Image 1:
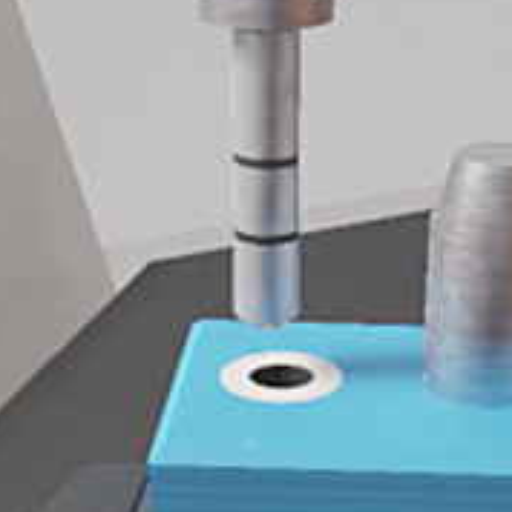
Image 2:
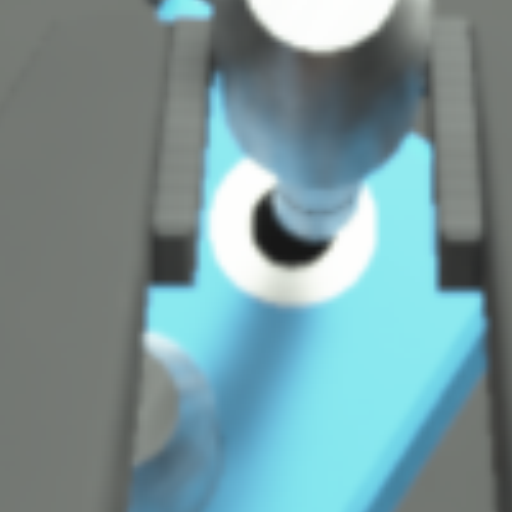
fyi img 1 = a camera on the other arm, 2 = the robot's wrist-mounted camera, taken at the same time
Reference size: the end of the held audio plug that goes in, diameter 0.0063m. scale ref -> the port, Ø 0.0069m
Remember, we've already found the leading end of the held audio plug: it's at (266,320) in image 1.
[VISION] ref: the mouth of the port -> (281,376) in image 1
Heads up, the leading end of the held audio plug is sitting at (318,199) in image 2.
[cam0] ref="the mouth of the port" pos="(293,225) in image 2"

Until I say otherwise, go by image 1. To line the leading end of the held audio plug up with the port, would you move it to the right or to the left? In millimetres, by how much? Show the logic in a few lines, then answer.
Tip at (266,320), port at (281,376)
Gap along the axis ≈ 5.6 mm
Pushed straight in, it lands at (267,371)
Its miss has a component of 14.3 px to the left
Scale that way ≈ 9.85 px/mm
Offset = 14.3 / 9.85 = 1.5 mm
Final answer: right, 1.5 mm

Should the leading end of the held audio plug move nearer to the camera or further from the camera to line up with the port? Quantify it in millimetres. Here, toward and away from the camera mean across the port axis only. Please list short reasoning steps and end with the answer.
Image 1: tip at (266,320), port at (281,376)
Image 2: tip at (318,199), port at (293,225)
Let g be the gap along the axis, d the offset away from image 1's camera, and s the offset to the right in image 1
s ≈ -1.5 mm
In image 1 it looks 5.7 mm out along the axis: 0.91 g + 0.4 d = 5.7
In image 2 it looks 1.8 mm across the axis (right is positive): 0.87 d - 0.5 s = 1.8
Solving: g = 5.7 mm, d = 1.2 mm
Final answer: nearer, 1.2 mm

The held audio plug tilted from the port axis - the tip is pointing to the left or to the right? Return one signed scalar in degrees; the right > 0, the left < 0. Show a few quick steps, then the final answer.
Tip at (266,320)
30 mm back along its center line: (265,16)
If it were straight, that would be at (264,16)
The difference has a component of 1.2 px to the right
At about 10.96 px/mm, that's 1.2 / 10.96 = 0.1 mm
Its rear end leans asin(0.1 / 30) = 0° that way
Final answer: 0
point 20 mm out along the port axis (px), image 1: (281,185)
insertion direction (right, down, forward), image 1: [-0.03, 0.89, 0.46]
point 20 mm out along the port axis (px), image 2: (291,160)
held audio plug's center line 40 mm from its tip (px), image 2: (320,46)
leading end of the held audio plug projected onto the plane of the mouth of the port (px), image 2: (317,216)
